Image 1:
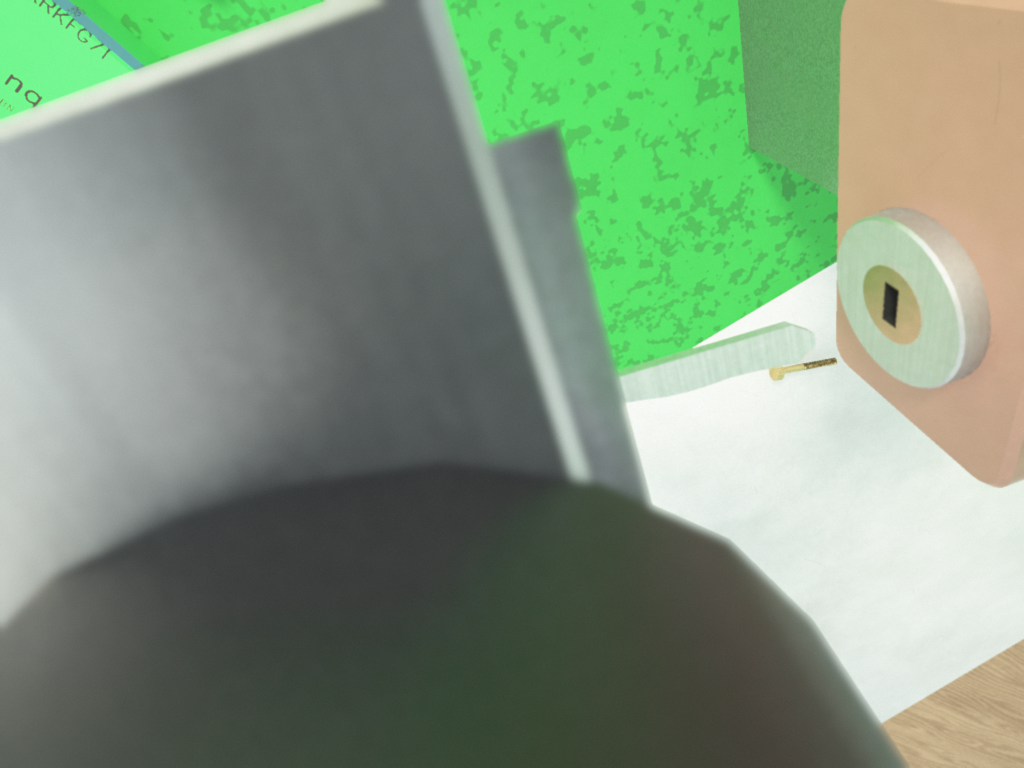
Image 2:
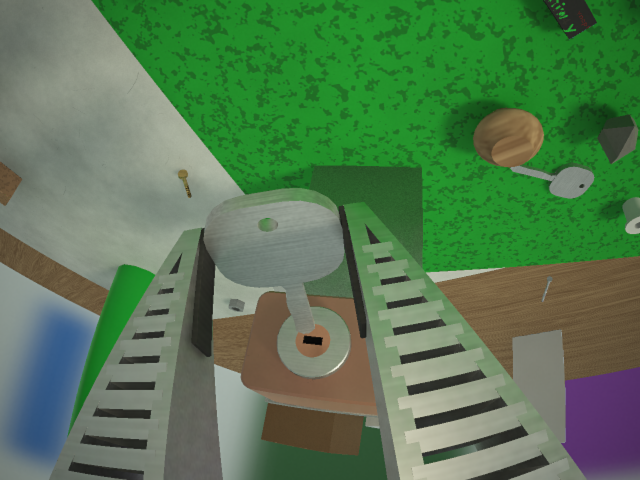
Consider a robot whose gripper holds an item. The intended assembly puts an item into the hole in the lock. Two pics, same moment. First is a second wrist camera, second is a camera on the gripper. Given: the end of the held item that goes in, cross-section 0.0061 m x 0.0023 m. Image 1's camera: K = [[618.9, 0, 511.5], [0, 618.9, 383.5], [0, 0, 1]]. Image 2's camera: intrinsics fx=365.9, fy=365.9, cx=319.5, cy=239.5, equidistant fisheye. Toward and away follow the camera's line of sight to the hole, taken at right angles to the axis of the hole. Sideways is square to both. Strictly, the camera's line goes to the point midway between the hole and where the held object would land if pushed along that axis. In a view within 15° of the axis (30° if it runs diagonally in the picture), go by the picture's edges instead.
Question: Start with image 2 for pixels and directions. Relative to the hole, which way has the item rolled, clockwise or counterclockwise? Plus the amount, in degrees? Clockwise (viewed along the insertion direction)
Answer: 16° counterclockwise
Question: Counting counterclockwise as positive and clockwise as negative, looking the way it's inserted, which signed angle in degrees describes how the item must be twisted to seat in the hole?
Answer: -16°
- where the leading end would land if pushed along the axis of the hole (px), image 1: x=891, y=305
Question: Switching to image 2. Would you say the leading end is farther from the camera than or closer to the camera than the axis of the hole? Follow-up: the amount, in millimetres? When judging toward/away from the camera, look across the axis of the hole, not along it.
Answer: 0 mm
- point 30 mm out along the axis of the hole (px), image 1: x=693, y=381
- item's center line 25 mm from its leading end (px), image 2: x=292, y=291
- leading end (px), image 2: x=306, y=330
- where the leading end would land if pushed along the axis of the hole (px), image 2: x=312, y=341
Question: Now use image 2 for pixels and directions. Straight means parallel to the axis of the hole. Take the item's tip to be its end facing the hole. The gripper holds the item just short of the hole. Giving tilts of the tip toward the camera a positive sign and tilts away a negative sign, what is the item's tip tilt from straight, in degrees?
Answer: +3°
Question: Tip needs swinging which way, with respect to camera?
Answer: Away from the camera.
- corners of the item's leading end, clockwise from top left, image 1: x=806, y=328, x=814, y=333, x=816, y=345, x=808, y=339
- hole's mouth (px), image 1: x=890, y=305
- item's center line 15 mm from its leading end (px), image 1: x=708, y=366
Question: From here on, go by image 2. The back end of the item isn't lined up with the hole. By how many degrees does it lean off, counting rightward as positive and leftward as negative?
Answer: +5°
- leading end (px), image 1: x=811, y=336
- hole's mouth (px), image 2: x=312, y=340
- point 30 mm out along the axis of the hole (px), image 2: x=293, y=308
